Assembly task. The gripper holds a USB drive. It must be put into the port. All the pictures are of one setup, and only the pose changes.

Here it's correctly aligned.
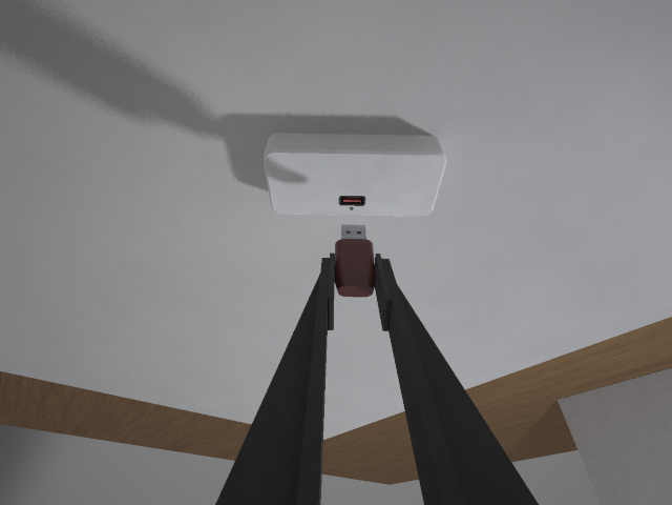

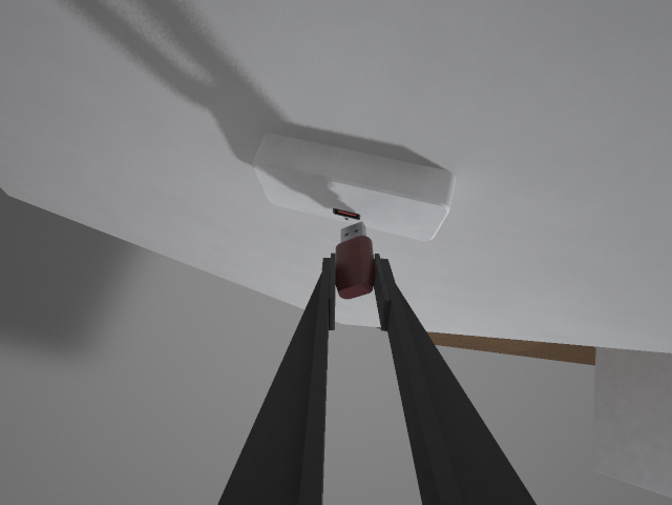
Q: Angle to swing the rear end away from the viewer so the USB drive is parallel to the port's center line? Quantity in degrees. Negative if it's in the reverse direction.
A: +25
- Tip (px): [353, 227]
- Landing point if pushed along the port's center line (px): [356, 216]
